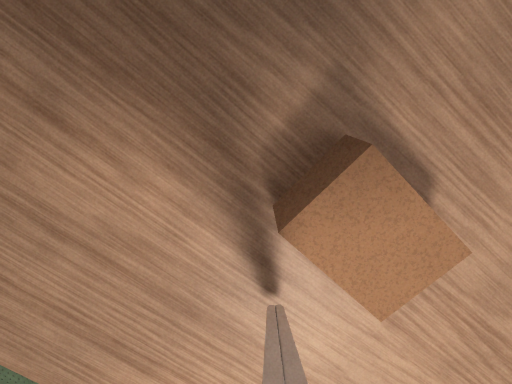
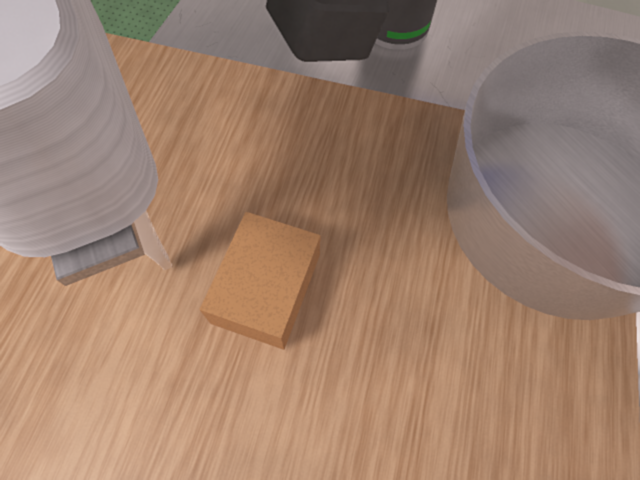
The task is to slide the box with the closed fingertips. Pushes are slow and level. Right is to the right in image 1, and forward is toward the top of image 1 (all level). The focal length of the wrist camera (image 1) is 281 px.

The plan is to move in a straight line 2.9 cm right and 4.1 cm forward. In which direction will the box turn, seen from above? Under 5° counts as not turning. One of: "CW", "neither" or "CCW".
neither
